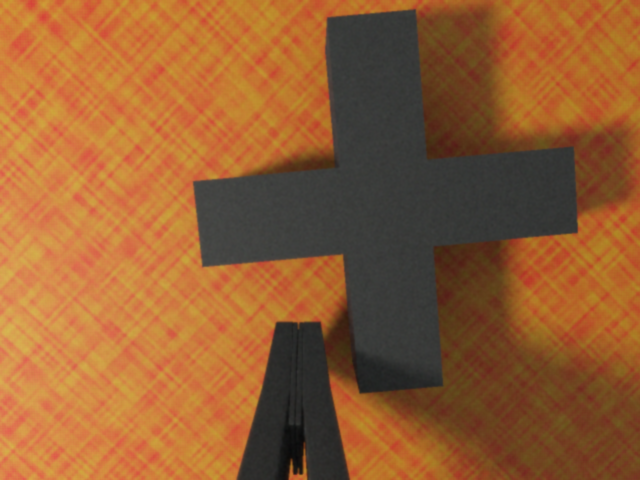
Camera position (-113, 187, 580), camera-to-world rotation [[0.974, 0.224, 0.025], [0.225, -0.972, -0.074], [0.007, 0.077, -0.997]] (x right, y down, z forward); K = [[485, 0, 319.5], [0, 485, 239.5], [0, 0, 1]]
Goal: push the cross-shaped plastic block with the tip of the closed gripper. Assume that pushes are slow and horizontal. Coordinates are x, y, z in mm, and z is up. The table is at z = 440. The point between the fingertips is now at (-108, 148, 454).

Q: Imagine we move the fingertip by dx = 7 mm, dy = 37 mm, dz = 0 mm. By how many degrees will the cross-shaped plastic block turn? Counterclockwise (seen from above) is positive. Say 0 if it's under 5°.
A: 0

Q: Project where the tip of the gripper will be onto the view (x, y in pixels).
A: (358, 222)
